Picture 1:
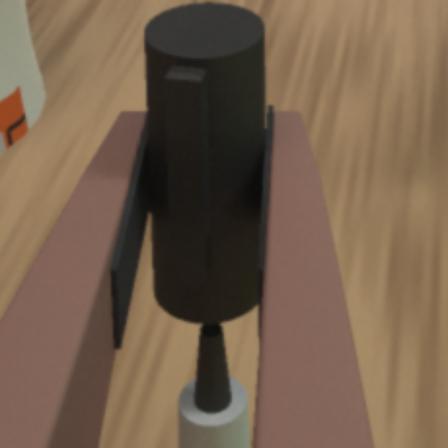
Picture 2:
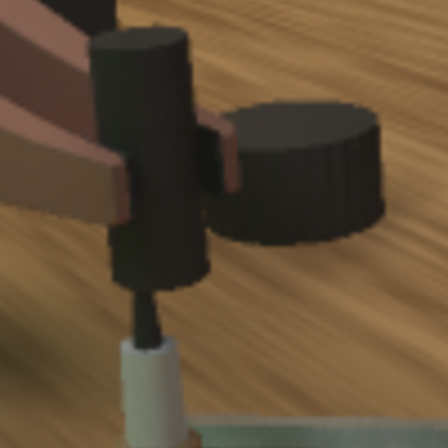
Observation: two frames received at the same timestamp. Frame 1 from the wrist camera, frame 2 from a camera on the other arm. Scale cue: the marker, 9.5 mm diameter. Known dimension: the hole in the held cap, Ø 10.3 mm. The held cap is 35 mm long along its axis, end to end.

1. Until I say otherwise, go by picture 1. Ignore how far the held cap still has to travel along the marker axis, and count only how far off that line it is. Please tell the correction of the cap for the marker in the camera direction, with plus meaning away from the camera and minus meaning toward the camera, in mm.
-5.2 mm
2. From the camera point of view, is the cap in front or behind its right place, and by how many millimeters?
Behind, 5.2 mm
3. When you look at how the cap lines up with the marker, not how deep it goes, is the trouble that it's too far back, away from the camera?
Yes
